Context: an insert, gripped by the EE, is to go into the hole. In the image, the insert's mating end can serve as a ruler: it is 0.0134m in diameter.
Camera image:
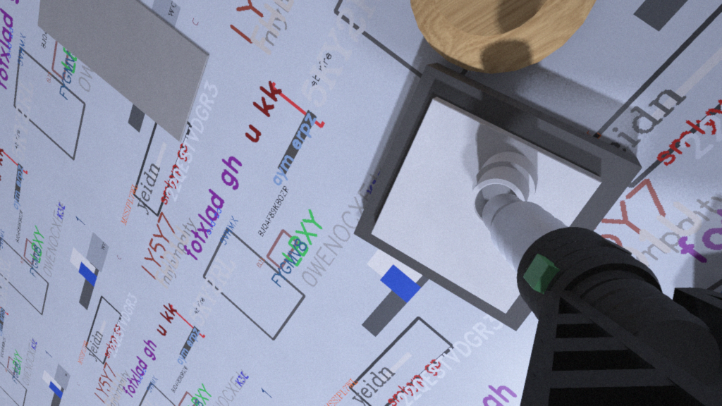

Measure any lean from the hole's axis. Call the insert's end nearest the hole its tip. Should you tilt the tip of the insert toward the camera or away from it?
toward
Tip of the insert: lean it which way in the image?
Right
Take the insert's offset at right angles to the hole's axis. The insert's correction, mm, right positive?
-3.0 mm
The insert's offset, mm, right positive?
3.0 mm
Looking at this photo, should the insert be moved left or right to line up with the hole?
It should be moved left.
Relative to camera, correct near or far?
Far
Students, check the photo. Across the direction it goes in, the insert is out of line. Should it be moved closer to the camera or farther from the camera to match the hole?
Farther
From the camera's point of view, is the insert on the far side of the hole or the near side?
The near side
